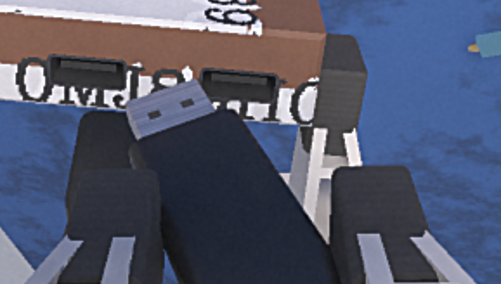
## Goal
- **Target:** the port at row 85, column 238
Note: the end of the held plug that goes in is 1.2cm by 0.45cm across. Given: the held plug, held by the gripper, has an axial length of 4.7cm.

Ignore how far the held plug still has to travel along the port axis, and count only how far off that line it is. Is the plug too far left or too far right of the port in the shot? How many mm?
Left, 12 mm
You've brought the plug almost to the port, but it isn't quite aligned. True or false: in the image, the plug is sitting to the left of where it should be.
True
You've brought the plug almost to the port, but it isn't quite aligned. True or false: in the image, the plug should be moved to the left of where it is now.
False
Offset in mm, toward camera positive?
2 mm
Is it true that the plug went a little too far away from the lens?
No
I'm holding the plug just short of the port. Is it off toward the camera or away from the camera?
It's off toward the camera.
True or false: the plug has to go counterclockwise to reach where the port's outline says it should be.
False.
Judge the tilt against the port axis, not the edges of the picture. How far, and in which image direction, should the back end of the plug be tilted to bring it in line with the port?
22° to the left
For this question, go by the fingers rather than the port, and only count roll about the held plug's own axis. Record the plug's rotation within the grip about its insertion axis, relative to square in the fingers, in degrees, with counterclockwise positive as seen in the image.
+7°
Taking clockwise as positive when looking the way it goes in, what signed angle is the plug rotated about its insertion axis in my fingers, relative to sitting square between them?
-7°
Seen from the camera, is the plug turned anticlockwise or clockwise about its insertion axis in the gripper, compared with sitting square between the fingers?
Anticlockwise
